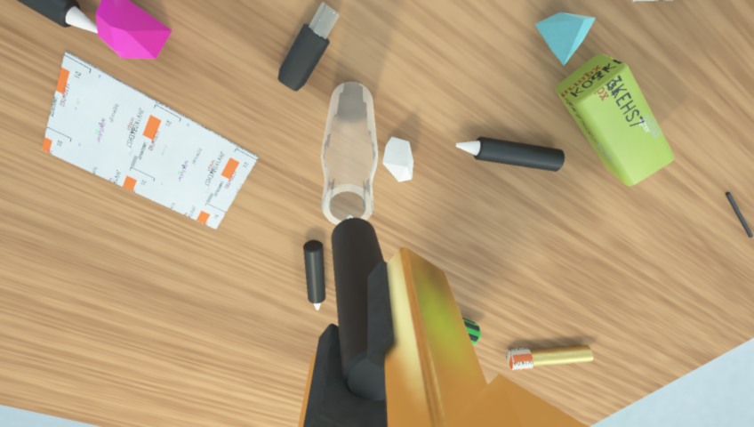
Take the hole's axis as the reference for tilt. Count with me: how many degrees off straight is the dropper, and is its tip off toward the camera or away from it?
9 degrees, away from the camera.
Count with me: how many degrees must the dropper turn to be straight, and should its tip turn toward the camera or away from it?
9 degrees, toward the camera.
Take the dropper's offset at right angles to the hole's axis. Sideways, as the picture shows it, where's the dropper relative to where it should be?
Too far right
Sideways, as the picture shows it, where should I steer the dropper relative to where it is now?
Further left
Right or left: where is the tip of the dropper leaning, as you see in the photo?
left
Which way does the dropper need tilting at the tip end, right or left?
Right
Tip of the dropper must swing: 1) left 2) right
2
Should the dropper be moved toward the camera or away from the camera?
toward the camera
